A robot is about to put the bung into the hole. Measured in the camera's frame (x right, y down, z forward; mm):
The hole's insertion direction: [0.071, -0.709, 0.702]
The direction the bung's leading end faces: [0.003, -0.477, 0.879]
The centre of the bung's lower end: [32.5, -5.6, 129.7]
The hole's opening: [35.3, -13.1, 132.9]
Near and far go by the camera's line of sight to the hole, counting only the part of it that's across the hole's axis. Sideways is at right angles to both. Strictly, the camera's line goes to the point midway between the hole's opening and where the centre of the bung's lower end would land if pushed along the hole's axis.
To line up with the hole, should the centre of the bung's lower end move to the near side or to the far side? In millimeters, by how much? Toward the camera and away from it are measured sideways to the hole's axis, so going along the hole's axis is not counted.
near side, 2.2 mm

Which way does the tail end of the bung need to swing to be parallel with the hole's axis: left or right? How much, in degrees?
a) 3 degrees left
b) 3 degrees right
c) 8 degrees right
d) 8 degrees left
d

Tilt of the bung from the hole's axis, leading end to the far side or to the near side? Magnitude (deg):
far side, 15 degrees

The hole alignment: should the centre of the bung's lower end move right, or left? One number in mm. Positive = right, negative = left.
3.0
